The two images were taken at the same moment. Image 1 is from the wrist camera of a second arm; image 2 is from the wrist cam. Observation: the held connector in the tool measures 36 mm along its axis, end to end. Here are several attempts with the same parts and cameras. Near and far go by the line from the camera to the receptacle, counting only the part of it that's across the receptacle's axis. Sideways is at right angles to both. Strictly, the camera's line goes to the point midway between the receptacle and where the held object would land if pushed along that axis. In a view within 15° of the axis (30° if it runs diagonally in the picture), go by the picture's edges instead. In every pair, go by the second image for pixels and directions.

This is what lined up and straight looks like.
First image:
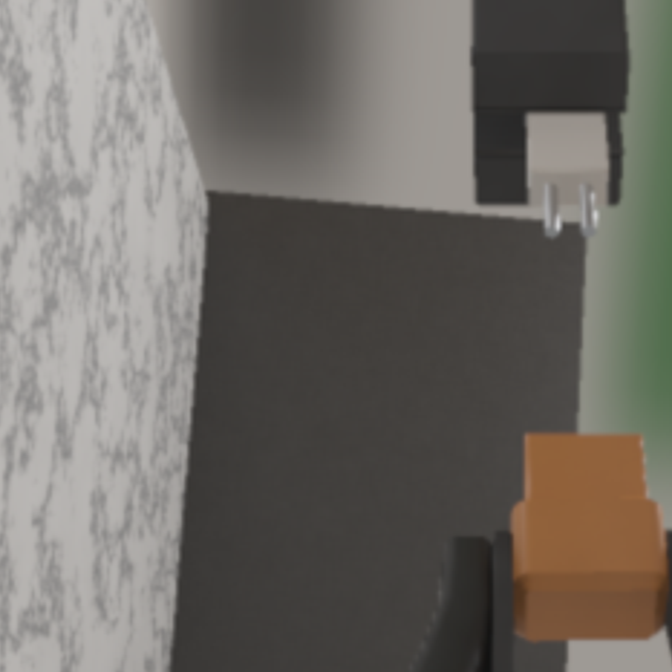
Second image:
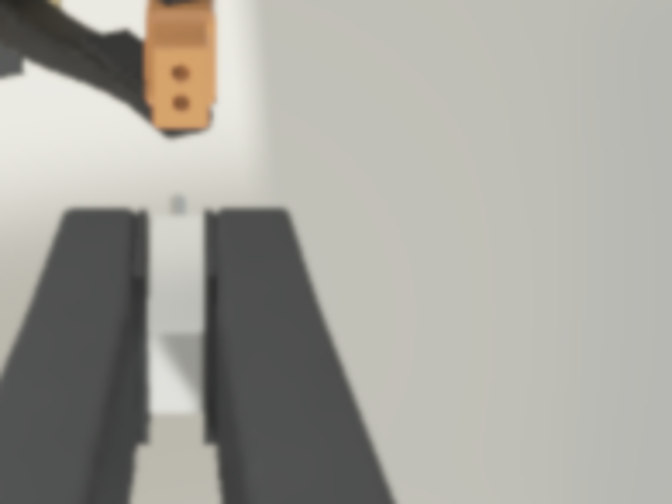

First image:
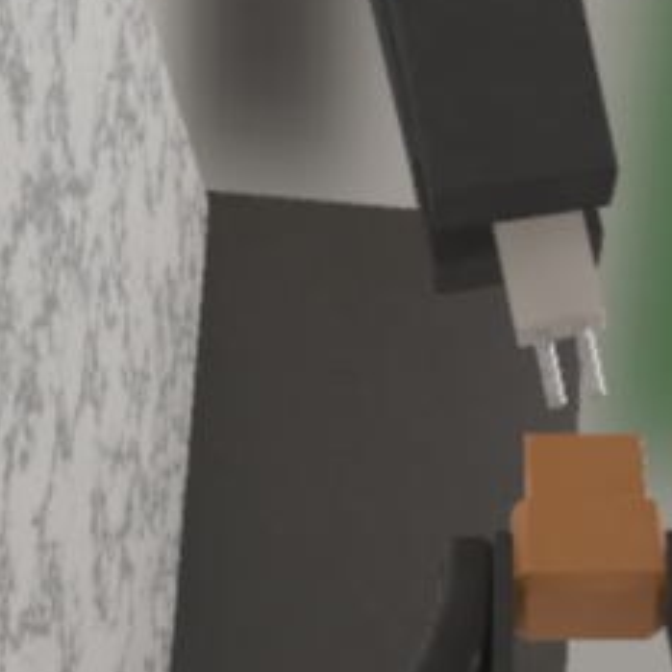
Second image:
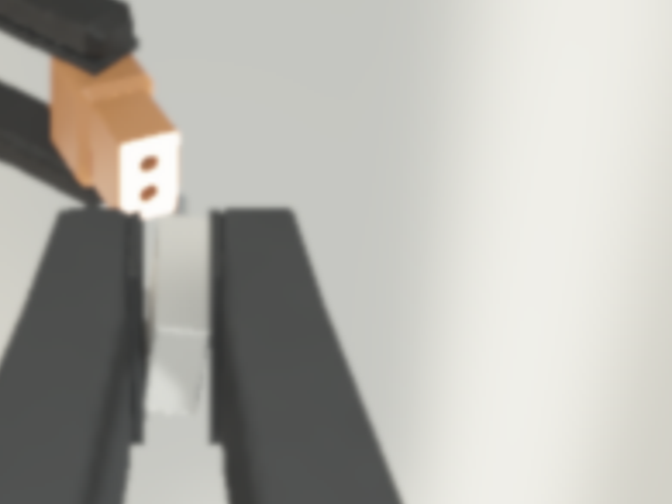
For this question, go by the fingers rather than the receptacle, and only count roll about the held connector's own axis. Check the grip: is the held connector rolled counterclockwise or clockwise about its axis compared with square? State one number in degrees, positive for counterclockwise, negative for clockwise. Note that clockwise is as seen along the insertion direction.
-8
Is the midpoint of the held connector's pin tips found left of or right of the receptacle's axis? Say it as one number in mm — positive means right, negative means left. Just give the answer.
0.2
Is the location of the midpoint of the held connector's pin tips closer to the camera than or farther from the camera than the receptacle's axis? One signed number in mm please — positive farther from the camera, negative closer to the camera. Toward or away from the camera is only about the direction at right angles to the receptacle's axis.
-0.3
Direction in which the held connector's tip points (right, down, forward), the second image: [0.00, -0.53, 0.85]

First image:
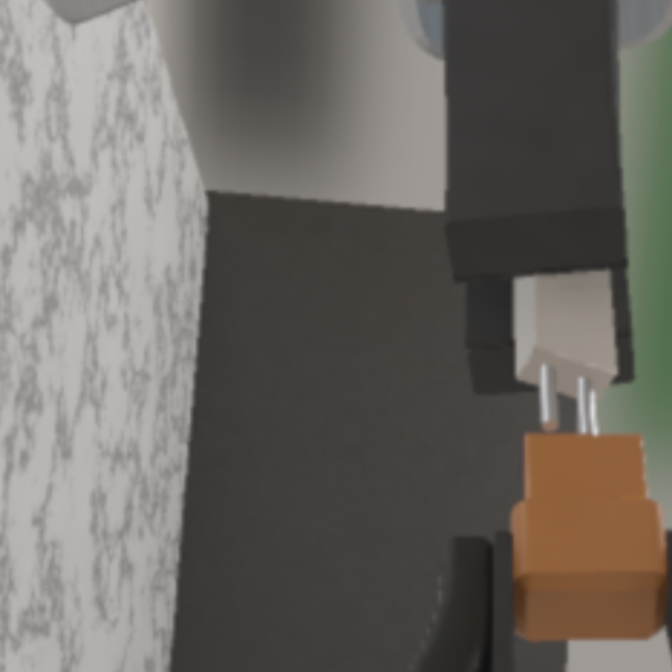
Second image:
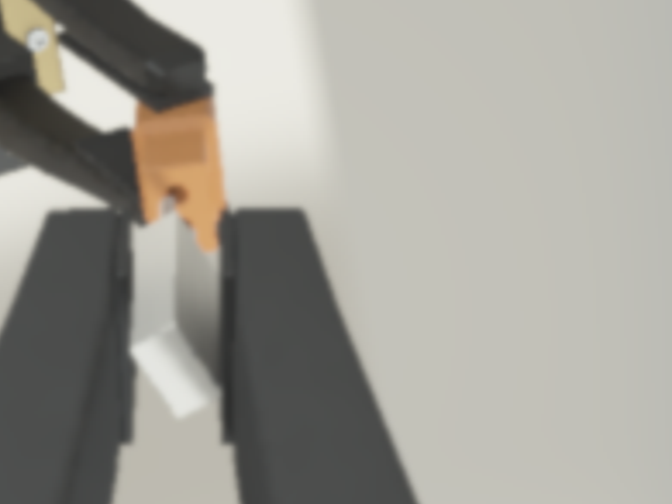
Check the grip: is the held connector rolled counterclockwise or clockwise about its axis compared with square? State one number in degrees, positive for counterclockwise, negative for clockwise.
30
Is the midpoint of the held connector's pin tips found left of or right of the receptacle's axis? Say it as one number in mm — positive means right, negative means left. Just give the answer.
-0.1
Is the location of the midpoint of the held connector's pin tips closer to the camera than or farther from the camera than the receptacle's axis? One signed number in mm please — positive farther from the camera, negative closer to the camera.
-1.5
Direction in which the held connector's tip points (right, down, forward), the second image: [0.00, -0.53, 0.85]

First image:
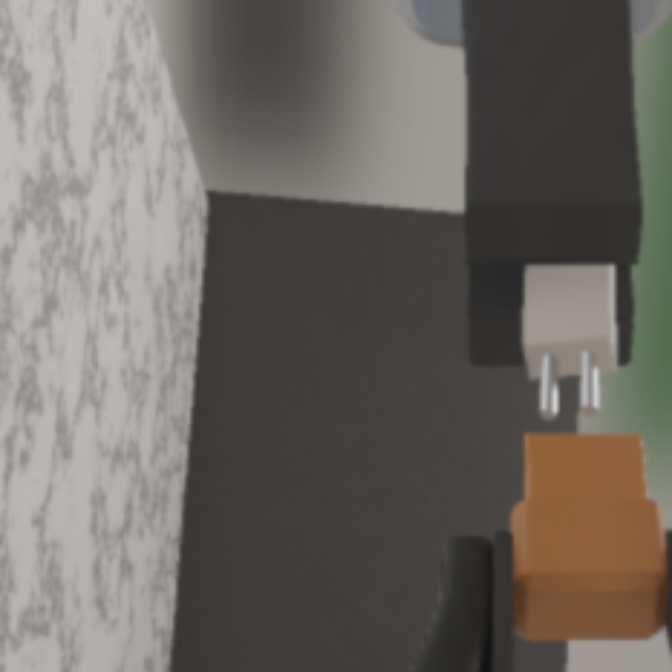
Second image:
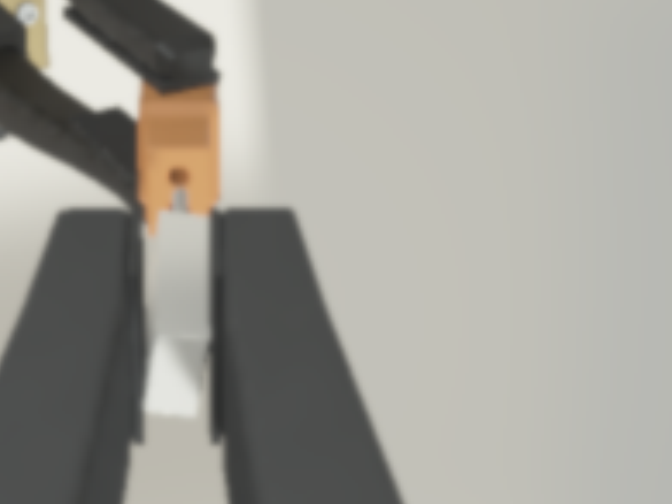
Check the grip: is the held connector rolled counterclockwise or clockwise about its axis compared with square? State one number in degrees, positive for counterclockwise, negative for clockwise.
-9
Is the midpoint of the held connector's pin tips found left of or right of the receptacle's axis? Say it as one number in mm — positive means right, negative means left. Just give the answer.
-0.1
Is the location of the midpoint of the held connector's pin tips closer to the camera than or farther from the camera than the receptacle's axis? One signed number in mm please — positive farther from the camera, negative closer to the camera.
-1.3
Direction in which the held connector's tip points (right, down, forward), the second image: [0.00, -0.56, 0.83]

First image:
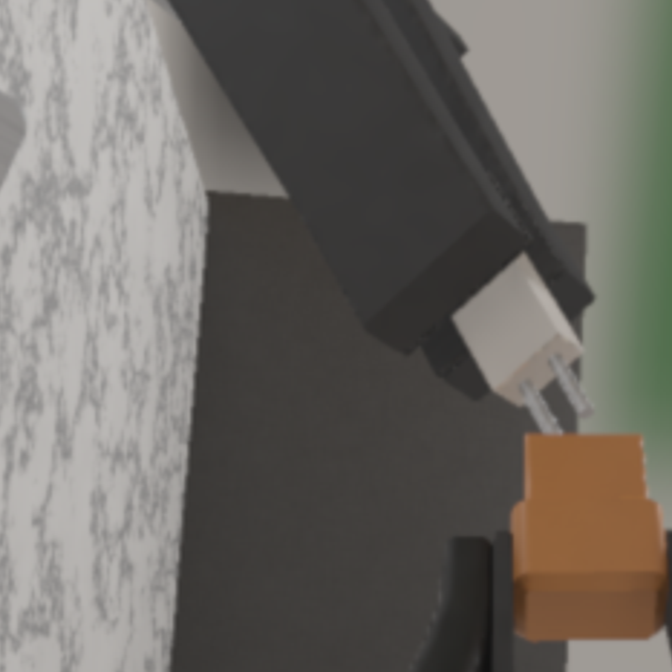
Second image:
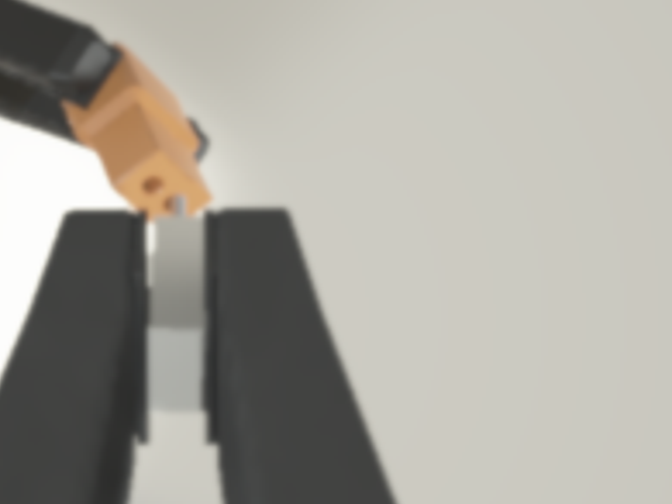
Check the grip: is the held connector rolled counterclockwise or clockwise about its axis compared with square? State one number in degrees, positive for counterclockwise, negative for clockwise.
-1
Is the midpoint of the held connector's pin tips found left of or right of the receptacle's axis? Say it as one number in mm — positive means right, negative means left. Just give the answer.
0.6
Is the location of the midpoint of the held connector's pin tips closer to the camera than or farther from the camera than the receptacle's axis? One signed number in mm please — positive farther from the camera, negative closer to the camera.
-1.3
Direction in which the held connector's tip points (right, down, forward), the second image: [0.00, -0.53, 0.85]
